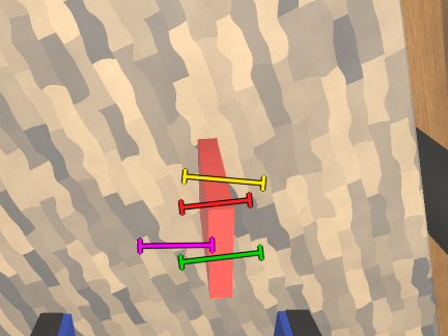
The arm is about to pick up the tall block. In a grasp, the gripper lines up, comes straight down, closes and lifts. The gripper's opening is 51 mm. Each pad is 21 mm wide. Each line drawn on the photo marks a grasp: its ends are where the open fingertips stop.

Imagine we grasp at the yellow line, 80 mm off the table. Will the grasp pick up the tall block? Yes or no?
Yes
